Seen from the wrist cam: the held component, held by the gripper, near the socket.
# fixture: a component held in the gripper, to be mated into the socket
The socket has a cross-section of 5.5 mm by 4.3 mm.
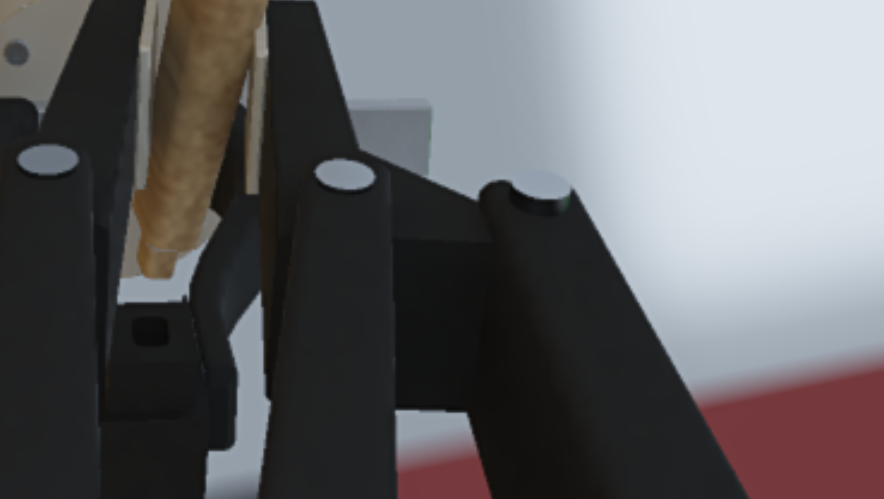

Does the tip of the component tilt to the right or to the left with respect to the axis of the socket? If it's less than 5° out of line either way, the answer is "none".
Left

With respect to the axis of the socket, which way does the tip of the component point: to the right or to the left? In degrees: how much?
9° left

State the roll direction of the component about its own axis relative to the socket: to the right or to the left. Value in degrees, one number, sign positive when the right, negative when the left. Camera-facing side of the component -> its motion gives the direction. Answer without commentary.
9

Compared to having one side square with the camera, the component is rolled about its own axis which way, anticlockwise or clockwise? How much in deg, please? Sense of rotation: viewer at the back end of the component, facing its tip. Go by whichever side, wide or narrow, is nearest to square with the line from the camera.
21° anticlockwise

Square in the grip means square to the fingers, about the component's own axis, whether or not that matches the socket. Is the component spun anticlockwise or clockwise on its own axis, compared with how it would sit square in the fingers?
Anticlockwise

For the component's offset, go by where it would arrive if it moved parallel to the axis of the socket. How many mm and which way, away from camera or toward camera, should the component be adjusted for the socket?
1 mm away from the camera.

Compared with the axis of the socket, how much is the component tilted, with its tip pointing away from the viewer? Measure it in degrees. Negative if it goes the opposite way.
-1
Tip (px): (154, 267)
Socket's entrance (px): (150, 331)
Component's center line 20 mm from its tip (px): (192, 108)
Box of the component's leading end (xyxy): [134, 253, 174, 280]

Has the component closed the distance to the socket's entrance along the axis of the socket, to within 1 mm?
No
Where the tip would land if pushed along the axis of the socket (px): (150, 338)
